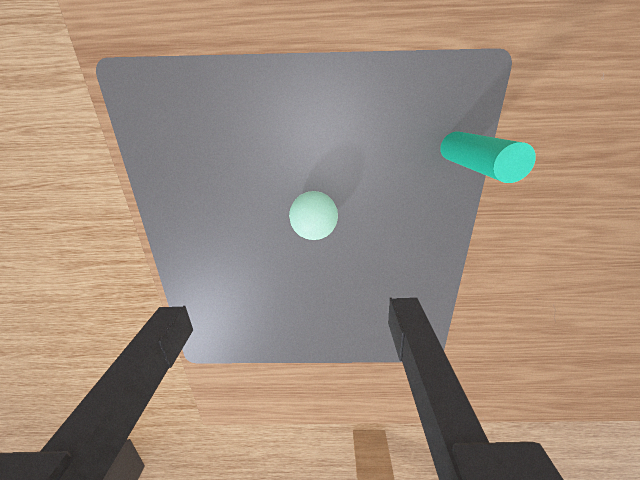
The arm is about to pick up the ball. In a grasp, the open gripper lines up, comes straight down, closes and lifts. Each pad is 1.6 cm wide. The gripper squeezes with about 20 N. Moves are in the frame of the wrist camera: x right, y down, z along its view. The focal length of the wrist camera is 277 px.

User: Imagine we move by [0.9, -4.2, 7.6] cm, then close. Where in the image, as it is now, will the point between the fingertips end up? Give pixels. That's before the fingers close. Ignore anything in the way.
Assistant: [311, 232]

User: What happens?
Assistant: The fingers miss it, and close on air.

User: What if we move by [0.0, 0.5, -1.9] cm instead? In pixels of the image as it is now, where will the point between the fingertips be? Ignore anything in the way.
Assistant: [282, 337]

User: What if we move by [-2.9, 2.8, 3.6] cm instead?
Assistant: [247, 343]

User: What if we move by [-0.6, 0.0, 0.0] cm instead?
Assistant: [274, 314]

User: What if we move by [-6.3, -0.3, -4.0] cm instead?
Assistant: [89, 337]

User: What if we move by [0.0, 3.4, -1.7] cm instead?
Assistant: [283, 404]

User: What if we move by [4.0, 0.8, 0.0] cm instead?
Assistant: [369, 330]

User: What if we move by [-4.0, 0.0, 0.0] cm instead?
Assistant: [206, 314]

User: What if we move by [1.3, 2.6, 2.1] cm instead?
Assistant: [314, 350]
